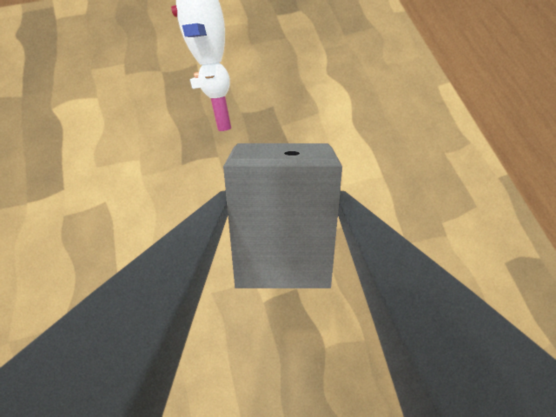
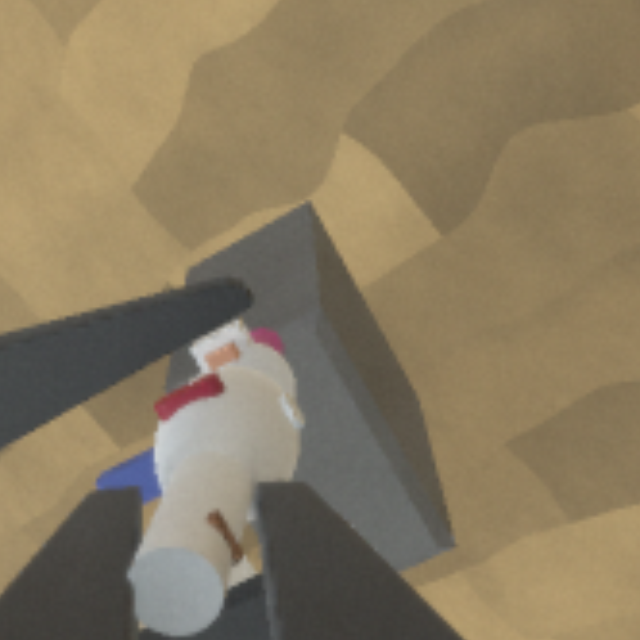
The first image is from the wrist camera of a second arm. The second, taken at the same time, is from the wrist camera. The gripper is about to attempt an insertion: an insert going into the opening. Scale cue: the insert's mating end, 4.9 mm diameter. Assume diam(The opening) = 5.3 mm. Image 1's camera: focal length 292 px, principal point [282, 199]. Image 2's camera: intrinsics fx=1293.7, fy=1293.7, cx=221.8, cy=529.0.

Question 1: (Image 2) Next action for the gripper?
Tilt the insert's tail end 5.2° to the right and 4.9° away from the viewer, pivoting on its leading end. Move the insert 4 mm to the right and 24 mm away from the viewer. Then guide it straight in.

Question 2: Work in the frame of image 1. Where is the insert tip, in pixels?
[224, 129]

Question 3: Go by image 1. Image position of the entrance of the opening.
[291, 153]

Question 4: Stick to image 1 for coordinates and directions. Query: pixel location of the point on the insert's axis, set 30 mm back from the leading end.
[203, 31]

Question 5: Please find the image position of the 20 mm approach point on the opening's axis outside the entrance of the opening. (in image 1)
[292, 90]

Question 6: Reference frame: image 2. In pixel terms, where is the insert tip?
[262, 348]

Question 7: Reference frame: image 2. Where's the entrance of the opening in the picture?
[302, 507]

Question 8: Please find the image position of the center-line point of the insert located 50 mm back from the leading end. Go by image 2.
[201, 517]

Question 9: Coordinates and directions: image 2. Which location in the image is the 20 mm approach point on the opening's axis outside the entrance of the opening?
[305, 588]

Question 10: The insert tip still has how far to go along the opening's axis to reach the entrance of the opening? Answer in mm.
6 mm

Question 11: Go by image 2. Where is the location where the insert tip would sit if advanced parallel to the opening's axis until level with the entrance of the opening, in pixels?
[263, 329]

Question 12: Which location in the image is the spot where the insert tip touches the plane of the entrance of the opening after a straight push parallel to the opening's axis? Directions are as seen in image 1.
[226, 147]
